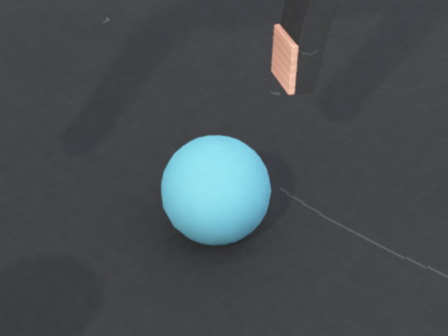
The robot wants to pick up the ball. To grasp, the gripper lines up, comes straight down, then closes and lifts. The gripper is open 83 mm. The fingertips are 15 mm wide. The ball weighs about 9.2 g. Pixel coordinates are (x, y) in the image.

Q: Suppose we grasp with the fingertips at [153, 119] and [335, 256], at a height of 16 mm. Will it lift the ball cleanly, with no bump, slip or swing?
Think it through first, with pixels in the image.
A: Way in: clear.
The fingers overlap it by 14 mm from their tips.
Width at the pads: 30 mm
Once gripped, the pads press on it about 10° from head-on.
Weight: about 9.2 g
Center of mass: [215, 190], 6 mm horizontally from the middle of where it's gripped
The pads can hold that.
Answer: Yes.
